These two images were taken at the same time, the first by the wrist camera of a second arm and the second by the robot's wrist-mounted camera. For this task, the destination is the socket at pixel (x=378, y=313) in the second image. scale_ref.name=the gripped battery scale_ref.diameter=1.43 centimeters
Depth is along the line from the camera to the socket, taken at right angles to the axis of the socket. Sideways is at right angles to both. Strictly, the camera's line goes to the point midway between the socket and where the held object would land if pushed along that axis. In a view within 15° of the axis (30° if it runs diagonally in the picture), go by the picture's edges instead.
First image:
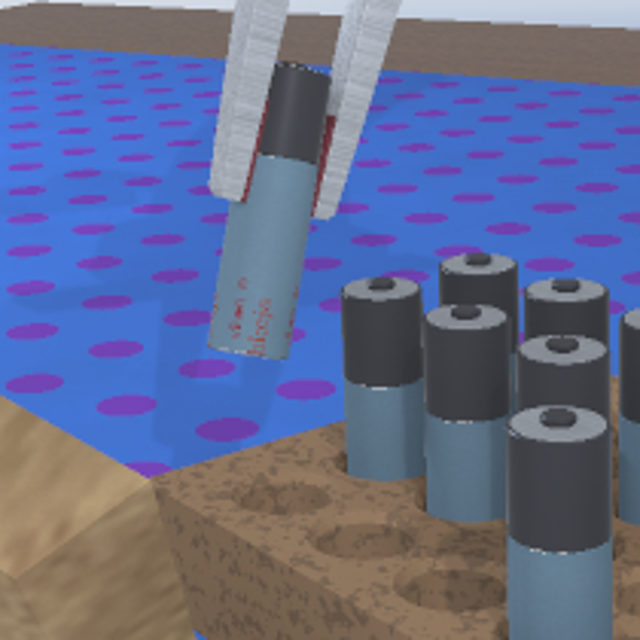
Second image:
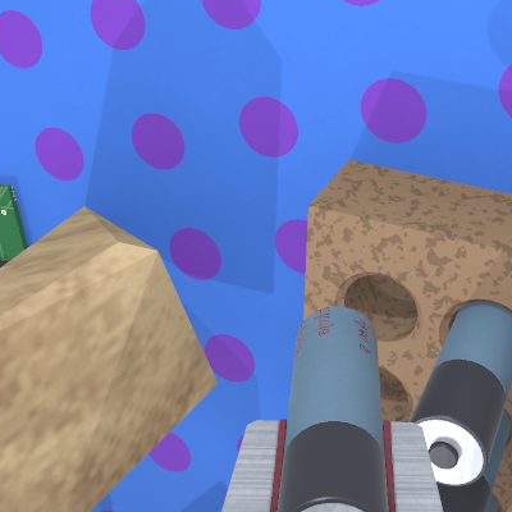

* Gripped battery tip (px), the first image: (247, 354)
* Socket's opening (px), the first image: (285, 492)
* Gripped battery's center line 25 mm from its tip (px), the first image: (269, 212)
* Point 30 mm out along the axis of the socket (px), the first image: (277, 326)
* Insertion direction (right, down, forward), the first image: [0.06, 0.97, 0.24]
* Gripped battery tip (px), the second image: (336, 342)
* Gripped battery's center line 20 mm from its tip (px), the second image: (335, 407)
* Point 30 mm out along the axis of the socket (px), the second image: (323, 406)
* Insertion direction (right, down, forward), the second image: [0.34, -0.36, 0.87]
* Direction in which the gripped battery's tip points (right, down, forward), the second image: [-0.01, -0.27, 0.96]
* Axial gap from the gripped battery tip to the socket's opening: 23.0 mm
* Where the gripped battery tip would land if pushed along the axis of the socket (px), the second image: (377, 276)
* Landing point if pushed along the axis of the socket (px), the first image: (253, 478)
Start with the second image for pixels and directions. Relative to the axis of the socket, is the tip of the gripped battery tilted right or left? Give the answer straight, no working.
Left
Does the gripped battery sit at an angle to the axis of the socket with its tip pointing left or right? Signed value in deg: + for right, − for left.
-15.3
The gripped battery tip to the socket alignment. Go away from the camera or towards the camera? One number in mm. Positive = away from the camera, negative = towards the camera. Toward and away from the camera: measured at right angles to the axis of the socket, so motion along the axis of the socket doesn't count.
7.7
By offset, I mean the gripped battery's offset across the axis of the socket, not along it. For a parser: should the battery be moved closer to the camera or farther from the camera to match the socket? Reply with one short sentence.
It should be moved farther from the camera.
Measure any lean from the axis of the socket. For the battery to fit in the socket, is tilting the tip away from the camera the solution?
No
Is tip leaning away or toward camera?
away
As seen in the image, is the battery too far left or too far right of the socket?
Too far left
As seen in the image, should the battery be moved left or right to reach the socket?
Right
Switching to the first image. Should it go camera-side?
Yes.
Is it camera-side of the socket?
No.
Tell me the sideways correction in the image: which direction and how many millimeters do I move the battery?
Right, 5.3 mm
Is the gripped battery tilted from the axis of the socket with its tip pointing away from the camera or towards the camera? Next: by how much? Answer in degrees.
17.9° towards
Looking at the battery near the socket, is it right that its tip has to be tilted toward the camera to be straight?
No
